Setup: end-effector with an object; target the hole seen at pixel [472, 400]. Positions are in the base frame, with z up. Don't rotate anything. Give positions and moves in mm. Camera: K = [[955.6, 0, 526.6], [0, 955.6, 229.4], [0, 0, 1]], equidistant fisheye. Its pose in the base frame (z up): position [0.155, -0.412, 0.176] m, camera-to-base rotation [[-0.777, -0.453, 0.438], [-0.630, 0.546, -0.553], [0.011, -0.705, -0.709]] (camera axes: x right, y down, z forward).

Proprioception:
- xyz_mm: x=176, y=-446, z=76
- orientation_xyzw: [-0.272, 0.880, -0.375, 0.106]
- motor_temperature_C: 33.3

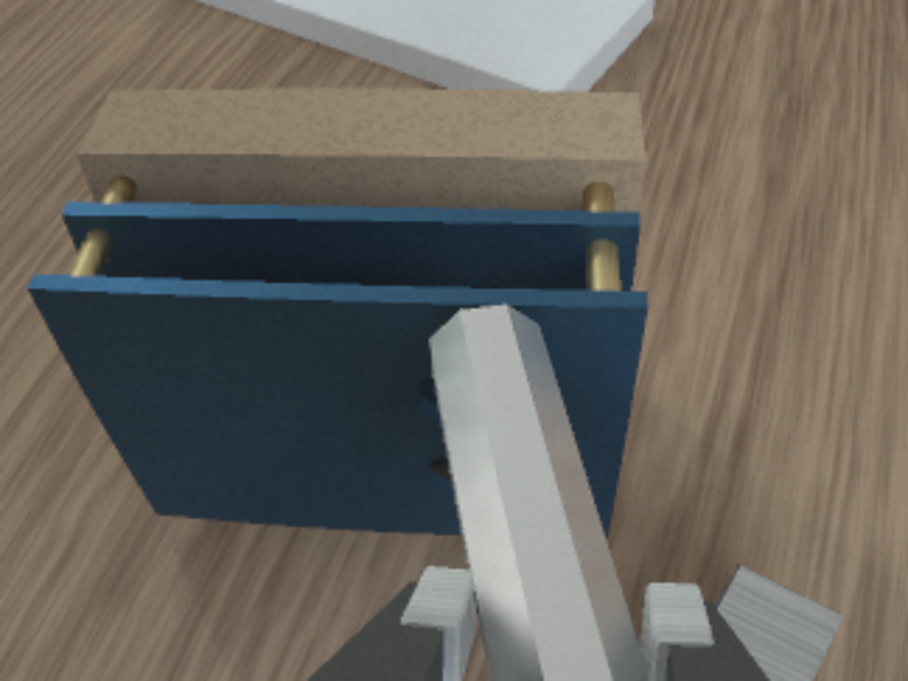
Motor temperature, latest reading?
33.3 C
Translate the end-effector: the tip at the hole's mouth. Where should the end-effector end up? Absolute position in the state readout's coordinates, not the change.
x=181, y=-448, z=57
